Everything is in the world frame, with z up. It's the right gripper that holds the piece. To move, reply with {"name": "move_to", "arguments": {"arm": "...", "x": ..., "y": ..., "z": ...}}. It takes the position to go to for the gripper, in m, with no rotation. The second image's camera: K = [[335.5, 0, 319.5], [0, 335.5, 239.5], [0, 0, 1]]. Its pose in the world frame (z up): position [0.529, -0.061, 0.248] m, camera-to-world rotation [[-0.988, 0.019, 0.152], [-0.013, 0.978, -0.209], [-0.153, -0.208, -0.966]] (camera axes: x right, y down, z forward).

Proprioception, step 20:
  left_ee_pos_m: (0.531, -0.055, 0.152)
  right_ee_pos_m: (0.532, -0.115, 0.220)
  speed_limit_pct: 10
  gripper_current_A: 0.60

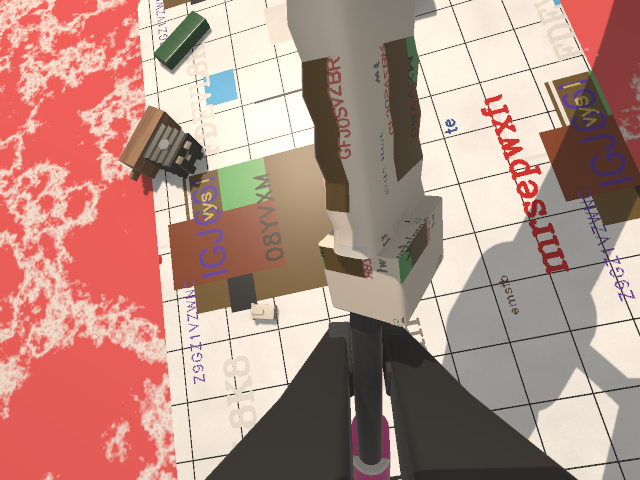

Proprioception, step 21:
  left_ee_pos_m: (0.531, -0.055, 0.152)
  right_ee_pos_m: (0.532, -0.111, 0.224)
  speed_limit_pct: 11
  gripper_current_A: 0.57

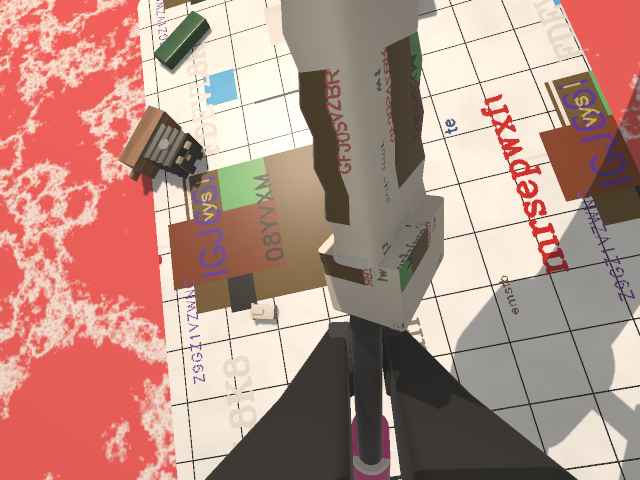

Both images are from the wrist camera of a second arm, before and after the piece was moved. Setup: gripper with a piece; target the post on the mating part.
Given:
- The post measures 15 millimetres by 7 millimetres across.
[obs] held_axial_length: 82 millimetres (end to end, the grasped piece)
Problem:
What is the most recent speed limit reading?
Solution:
11%
